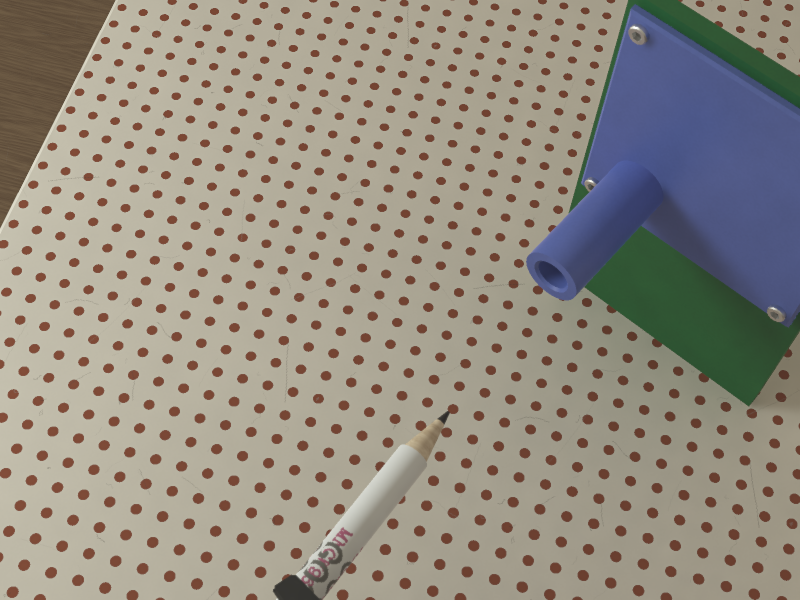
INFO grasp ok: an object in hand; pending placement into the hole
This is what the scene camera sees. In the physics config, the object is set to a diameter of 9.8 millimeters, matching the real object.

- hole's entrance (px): (551, 276)
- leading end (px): (448, 412)
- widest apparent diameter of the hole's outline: 35 px
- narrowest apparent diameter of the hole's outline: 17 px
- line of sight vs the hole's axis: 61.2°
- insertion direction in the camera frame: [0.65, -0.65, 0.40]
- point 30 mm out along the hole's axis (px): (492, 338)
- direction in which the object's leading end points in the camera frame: [0.58, -0.67, 0.47]
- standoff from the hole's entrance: 6.13 cm
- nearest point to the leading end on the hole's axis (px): (426, 407)
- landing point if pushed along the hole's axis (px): (574, 277)

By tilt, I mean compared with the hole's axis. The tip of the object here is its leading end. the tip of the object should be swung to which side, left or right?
right

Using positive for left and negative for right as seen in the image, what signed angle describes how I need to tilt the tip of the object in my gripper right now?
-4.1°

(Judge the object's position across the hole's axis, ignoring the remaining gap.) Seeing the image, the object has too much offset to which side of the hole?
The right

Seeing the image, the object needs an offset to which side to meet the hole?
The left

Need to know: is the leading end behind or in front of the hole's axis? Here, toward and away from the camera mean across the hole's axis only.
in front

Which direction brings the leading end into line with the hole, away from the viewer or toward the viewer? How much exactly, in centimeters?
0.99 cm away

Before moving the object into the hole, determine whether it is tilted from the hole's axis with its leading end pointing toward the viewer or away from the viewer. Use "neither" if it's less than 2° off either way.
away
